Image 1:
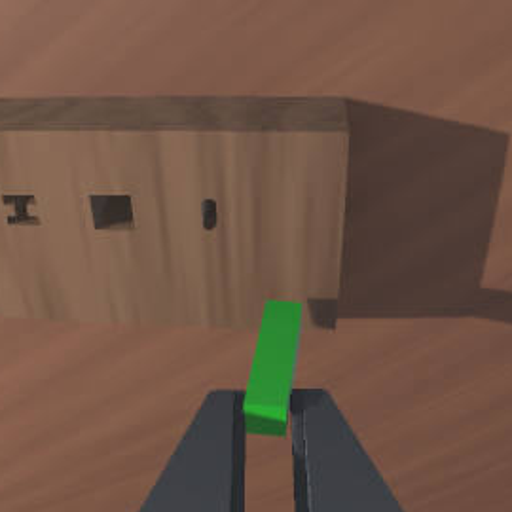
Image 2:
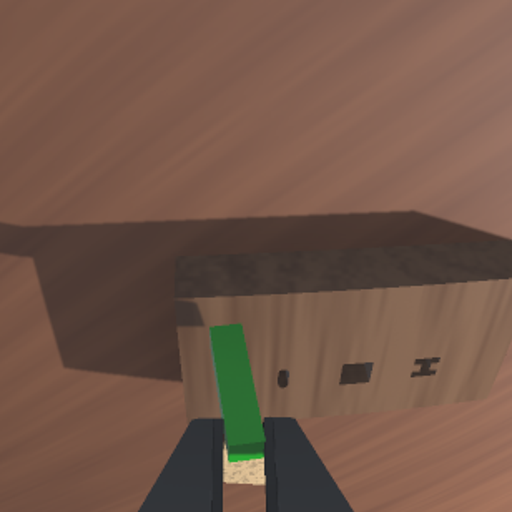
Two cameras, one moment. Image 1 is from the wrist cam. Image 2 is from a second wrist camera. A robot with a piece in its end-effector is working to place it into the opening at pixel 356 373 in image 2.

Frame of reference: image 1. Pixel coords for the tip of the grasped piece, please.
(284, 315)
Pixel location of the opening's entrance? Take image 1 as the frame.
(112, 213)
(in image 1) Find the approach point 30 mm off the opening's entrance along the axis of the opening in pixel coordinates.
(78, 303)
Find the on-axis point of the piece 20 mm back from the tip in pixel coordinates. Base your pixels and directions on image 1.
(273, 373)
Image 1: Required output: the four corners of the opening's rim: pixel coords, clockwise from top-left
(89, 194), (130, 195), (134, 230), (94, 229)
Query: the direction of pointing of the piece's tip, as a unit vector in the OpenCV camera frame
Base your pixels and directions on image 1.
[0.15, -0.41, 0.90]
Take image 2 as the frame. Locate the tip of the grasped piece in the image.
(225, 335)
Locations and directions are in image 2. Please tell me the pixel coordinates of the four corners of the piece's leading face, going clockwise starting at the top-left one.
(209, 326), (241, 323), (241, 343), (210, 346)
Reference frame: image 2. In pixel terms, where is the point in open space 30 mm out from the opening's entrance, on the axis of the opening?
(377, 459)
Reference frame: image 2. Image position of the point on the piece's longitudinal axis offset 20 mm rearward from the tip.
(237, 401)
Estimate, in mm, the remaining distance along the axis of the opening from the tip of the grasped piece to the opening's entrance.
4.7 mm
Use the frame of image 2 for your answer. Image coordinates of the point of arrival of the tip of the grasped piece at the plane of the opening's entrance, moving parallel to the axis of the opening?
(224, 322)
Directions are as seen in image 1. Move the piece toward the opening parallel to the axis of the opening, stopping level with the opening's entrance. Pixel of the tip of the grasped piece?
(284, 301)
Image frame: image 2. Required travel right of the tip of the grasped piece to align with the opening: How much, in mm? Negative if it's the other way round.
32.9
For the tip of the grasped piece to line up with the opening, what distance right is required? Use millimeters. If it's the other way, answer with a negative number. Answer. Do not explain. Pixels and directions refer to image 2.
32.9
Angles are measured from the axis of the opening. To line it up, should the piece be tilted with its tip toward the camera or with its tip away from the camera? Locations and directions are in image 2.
Tilt it 6° with its tip away from the camera.
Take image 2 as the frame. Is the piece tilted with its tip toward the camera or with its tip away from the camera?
It's tilted 6° with its tip toward the camera.
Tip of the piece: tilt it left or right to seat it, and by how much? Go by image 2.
Right by 4°
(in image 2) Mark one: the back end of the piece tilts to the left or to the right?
right
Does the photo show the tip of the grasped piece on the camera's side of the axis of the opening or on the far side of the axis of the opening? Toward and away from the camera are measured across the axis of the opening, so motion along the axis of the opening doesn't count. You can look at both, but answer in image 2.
camera's side
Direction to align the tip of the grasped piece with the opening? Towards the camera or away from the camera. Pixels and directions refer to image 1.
towards
